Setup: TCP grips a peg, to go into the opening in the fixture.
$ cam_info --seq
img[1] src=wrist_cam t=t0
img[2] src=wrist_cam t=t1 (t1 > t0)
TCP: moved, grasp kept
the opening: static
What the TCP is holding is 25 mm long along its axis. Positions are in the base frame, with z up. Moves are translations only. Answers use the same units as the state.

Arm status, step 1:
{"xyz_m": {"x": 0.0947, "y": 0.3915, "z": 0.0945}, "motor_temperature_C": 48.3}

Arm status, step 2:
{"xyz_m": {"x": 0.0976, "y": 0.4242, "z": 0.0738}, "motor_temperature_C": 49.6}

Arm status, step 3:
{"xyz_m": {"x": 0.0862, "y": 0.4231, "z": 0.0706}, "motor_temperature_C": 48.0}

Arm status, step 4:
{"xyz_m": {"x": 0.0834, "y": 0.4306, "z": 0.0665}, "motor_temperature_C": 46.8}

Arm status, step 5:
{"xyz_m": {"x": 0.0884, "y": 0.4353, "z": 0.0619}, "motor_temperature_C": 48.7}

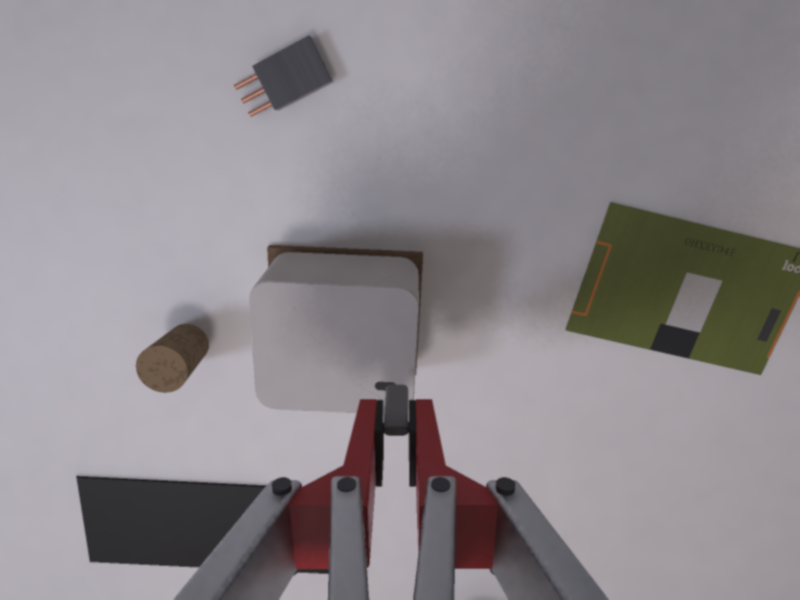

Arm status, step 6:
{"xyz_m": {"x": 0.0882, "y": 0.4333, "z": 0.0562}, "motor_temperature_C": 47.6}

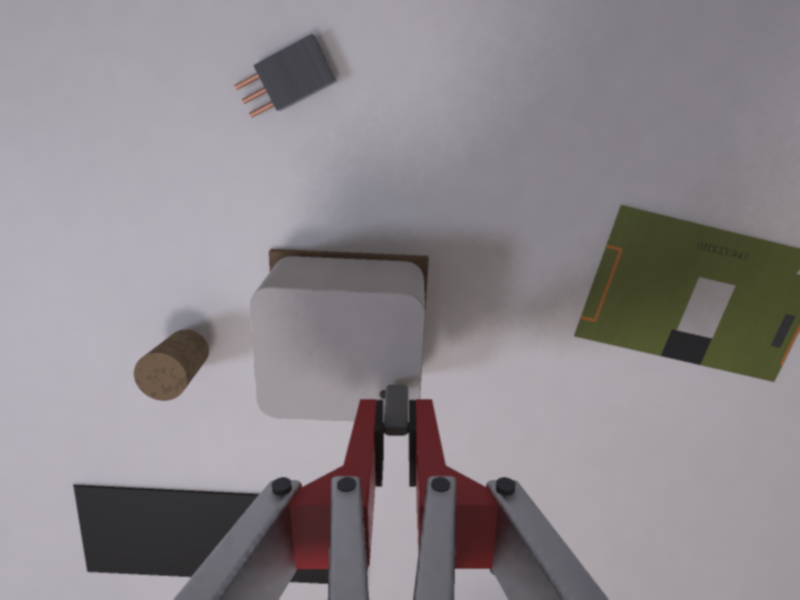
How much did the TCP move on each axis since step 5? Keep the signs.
{"x": -0.0002, "y": -0.0020, "z": -0.0057}
